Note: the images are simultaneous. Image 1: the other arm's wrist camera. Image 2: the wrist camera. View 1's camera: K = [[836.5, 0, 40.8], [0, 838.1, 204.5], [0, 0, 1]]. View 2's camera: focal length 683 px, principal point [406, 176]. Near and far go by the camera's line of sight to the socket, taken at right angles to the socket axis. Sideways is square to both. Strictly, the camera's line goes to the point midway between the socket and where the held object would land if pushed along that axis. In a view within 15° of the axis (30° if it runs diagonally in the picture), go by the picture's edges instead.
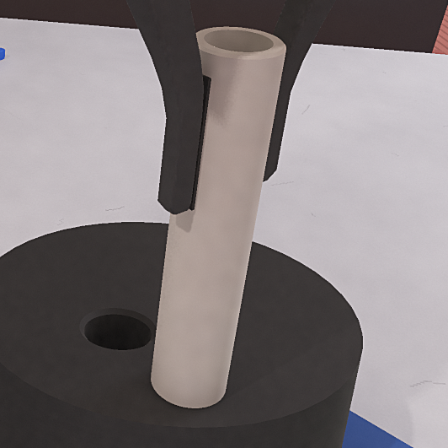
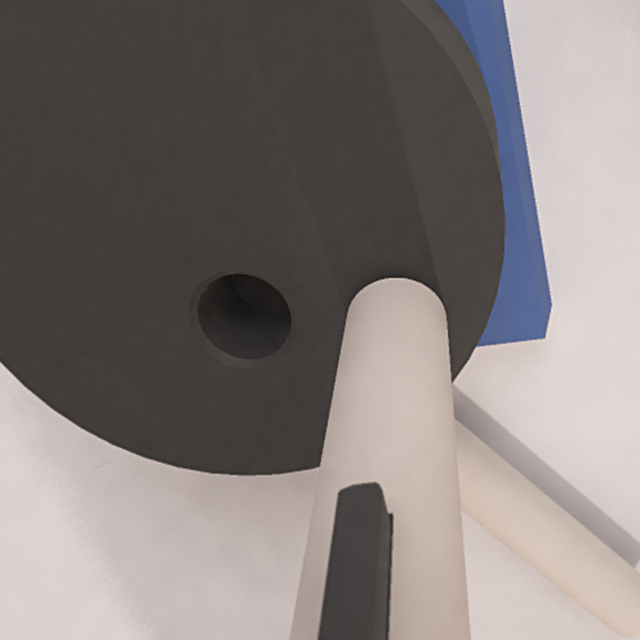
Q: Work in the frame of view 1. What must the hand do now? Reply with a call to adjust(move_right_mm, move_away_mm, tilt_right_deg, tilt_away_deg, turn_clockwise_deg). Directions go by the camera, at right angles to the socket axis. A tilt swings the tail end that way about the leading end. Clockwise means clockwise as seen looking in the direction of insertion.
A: adjust(-16.8, 20.0, -1, 6, 0)
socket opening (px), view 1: [117, 328]
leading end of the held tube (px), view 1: [188, 381]
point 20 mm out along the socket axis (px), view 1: [123, 253]
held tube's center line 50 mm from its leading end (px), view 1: [218, 175]
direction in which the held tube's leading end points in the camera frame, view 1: [-0.03, 0.87, 0.50]
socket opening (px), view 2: [242, 320]
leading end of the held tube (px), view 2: [396, 322]
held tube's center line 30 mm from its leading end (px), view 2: [389, 459]
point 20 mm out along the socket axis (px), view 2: [194, 393]
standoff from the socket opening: 1 mm
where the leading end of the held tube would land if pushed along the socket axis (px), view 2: [397, 318]
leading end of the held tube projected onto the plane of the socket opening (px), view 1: [187, 386]
